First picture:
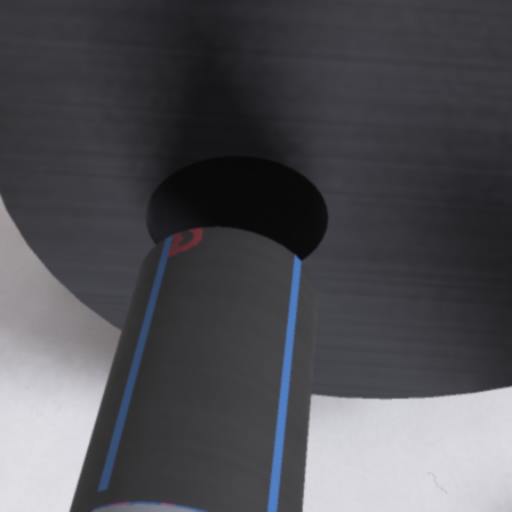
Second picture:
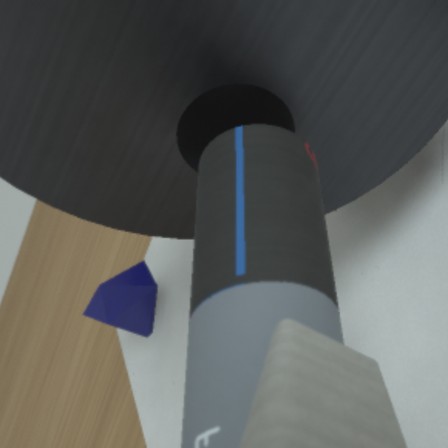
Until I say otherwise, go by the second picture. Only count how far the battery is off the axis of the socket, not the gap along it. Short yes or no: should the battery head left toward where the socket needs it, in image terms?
Yes

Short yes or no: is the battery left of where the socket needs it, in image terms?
No

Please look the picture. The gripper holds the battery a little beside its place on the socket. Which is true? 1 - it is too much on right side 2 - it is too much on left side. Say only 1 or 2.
1

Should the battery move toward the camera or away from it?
toward

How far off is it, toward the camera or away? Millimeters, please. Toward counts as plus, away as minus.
-2.8 mm

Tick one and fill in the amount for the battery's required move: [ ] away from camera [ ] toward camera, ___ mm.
Toward camera, 2.8 mm

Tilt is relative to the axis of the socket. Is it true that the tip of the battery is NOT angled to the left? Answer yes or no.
yes

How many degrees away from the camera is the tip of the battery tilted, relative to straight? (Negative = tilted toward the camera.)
-3°

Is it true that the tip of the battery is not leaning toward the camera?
No

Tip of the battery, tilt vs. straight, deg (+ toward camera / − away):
3°
